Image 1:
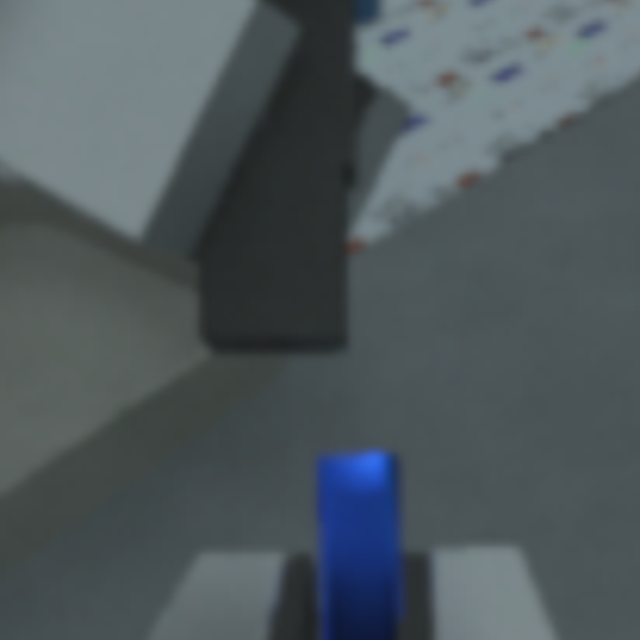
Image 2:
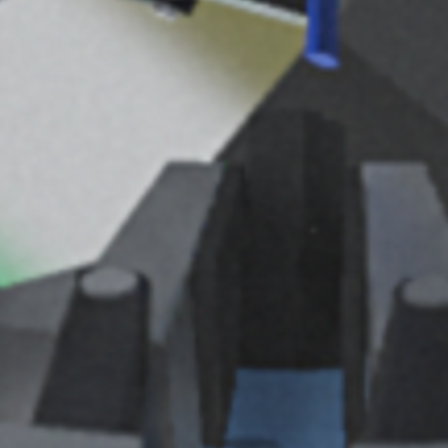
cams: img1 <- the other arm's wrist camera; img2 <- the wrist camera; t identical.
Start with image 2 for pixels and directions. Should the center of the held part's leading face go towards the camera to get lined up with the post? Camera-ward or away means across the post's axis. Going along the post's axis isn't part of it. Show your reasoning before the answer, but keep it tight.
Image 2: leading end at (298, 118), post at (322, 59)
Image 1: leading end at (276, 347), post at (357, 456)
Let g be the gap along the axis, d the offset away from image 2's camera, and s the offset to the right in image 2
s ≈ -2.9 mm
In image 2 it looks 7.3 mm out along the axis: 0.96 g + 0.27 d = 7.3
In image 1 it looks -6.6 mm across the axis (right is positive): 0.89 d + 0.46 s = -6.6
Solving: g = 9.3 mm, d = -5.9 mm
Answer: No

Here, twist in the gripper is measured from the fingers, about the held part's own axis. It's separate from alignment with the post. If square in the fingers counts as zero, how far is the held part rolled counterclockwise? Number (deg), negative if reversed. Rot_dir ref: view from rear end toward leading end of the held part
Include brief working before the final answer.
Across its leading end, its midline runs from (269, 120) to (327, 116)
Square in the fingers, that would run from (266, 117) to (330, 118)
So it's rolled about 24° counterclockwise
Answer: +24

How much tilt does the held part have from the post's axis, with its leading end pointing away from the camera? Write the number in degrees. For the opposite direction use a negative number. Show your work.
If it were straight, the held part would be seen about 78° from end-on
It's seen about 78° from end-on
Its rear end leans 78 - 78 = 0°
Answer: 0

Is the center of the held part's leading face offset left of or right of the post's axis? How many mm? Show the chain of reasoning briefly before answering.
Leading end at (298, 118), post at (322, 59)
Gap along the axis ≈ 9.3 mm
Pushed straight on, it lands at (299, 46)
Its miss has a component of 22.6 px left
Scale that way ≈ 7.77 px/mm
Offset = 22.6 / 7.77 = 2.9 mm
Answer: 2.9 mm left
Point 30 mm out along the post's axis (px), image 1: (351, 108)
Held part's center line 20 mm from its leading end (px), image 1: (275, 118)
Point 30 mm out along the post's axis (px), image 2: (319, 288)
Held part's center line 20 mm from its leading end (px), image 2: (295, 280)
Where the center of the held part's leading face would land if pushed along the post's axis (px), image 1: (278, 458)
